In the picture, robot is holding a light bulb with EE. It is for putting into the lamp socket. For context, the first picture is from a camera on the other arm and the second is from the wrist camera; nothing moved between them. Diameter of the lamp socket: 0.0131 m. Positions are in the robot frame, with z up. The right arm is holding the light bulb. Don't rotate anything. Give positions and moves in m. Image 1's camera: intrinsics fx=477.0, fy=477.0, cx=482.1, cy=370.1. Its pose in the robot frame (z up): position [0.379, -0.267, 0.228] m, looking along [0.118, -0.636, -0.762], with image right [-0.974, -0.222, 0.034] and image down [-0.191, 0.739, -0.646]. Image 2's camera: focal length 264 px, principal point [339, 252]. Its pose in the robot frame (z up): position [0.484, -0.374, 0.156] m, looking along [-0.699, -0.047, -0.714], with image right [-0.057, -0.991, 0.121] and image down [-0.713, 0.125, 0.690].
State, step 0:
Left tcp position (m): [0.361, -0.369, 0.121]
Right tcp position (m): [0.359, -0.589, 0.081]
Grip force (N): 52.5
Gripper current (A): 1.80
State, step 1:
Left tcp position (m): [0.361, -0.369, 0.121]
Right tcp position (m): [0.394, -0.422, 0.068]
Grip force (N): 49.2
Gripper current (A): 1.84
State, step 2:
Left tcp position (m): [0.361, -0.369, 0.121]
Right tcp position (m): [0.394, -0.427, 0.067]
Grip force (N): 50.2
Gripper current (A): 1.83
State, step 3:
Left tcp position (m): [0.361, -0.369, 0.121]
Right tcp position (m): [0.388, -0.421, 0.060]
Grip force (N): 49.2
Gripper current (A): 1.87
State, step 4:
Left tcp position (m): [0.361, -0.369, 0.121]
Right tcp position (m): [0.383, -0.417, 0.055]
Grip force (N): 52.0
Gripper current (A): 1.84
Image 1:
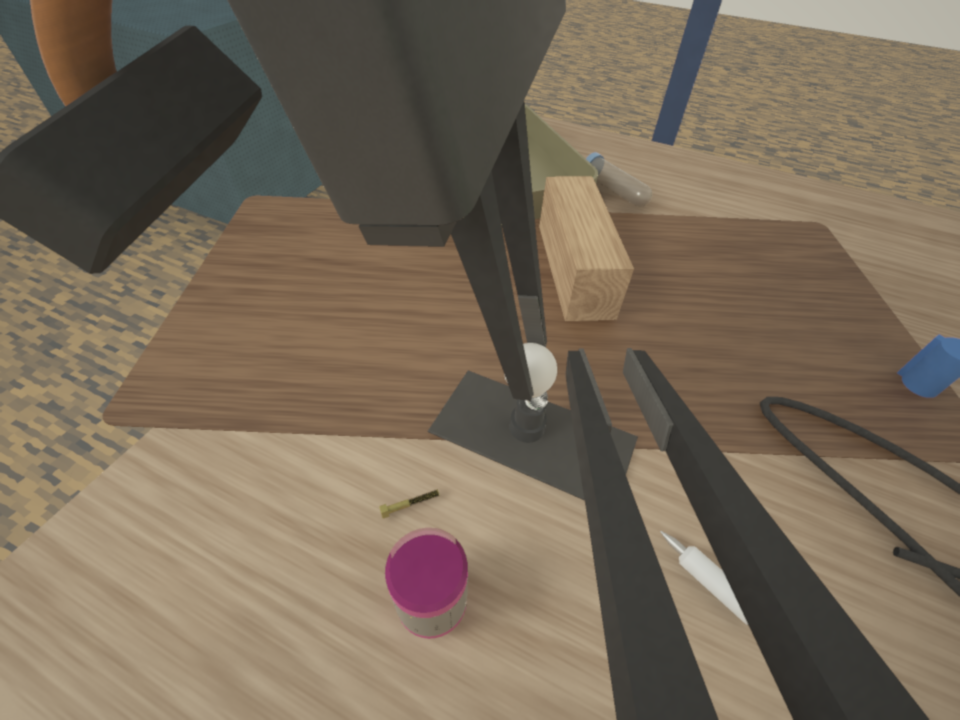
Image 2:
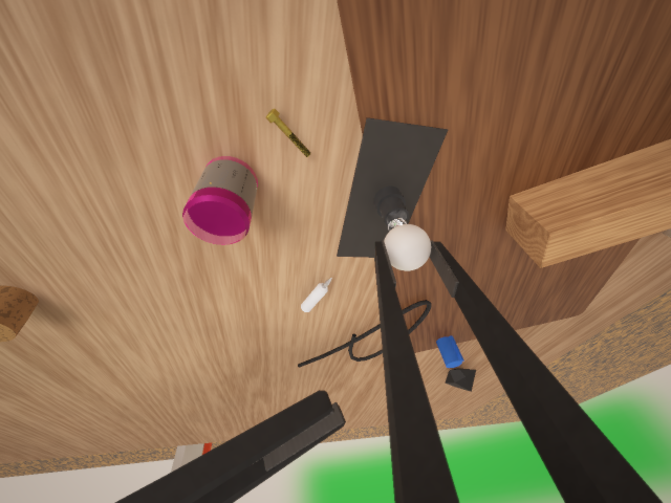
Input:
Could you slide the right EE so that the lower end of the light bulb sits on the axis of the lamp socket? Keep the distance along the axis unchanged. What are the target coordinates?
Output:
[0.385, -0.418, 0.055]
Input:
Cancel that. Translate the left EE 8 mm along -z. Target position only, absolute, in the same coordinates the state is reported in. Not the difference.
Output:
[0.361, -0.369, 0.113]
